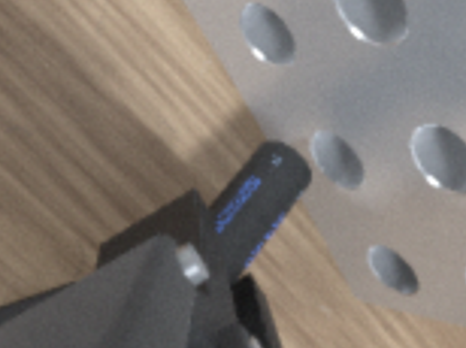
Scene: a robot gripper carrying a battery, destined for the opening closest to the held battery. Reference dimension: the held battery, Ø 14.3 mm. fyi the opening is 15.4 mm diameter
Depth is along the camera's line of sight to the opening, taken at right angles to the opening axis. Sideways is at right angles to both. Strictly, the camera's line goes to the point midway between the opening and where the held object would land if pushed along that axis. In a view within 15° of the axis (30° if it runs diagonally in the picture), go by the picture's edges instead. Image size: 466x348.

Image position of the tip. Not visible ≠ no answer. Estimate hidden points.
(285, 164)
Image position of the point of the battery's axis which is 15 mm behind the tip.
(249, 209)
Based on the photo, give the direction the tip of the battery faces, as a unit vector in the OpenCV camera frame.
[0.64, -0.67, 0.39]
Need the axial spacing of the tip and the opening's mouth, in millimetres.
9.7
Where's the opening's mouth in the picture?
(336, 161)
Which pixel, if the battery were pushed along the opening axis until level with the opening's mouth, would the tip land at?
(312, 139)
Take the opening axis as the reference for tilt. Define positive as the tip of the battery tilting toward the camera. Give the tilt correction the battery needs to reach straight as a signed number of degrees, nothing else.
7.0
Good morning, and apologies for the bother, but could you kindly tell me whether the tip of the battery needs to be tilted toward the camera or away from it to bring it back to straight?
Toward
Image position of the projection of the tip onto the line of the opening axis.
(309, 186)
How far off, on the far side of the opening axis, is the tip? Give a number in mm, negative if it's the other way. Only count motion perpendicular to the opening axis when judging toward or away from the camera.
+1.8
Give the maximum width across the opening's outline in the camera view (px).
67
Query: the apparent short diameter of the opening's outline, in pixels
36
